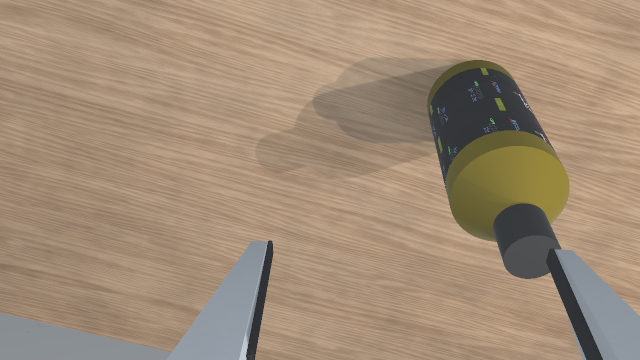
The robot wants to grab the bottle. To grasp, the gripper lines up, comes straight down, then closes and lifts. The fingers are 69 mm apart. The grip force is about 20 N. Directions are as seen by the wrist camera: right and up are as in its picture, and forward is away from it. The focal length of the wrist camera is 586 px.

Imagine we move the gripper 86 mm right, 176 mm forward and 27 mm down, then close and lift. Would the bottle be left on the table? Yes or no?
Yes

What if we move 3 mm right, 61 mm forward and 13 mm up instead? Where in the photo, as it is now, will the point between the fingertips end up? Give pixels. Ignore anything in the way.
(391, 194)

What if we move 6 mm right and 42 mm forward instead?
(407, 235)

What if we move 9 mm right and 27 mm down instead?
(446, 357)

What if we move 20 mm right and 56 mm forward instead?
(441, 231)

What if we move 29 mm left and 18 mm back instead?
(292, 260)

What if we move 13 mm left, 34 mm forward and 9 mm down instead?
(352, 264)

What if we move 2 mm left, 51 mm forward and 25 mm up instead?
(379, 159)

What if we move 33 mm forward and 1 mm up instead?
(392, 234)
